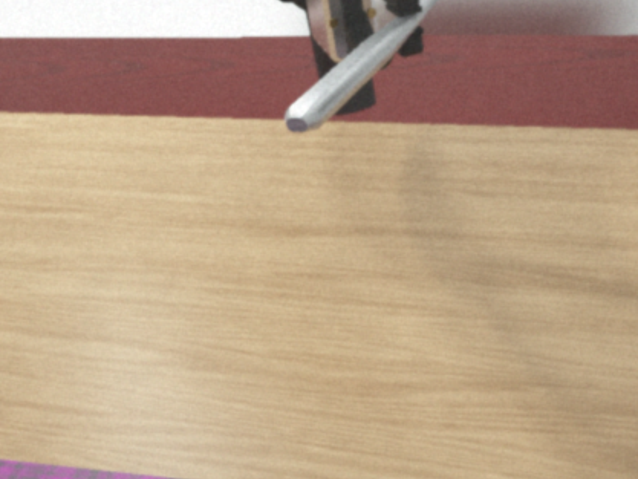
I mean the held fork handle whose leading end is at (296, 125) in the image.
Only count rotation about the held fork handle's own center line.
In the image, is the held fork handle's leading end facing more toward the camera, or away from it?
toward
